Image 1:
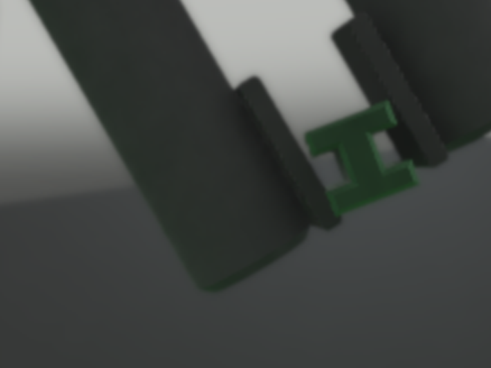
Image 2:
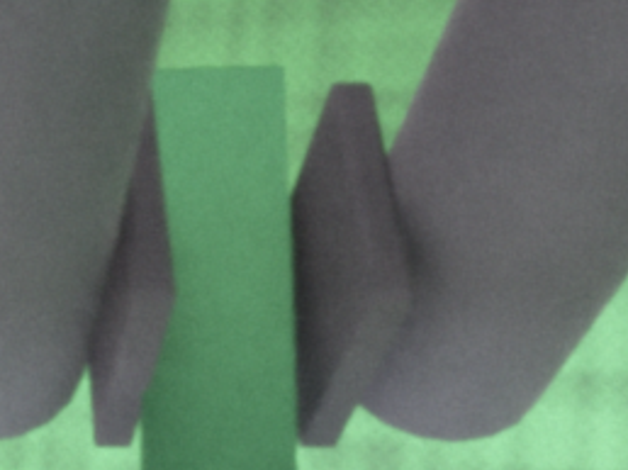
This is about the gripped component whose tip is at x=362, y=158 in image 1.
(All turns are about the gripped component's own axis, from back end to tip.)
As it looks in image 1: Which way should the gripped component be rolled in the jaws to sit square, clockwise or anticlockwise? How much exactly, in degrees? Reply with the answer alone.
Anticlockwise, 10°
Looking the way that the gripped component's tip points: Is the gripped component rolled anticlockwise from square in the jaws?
Yes
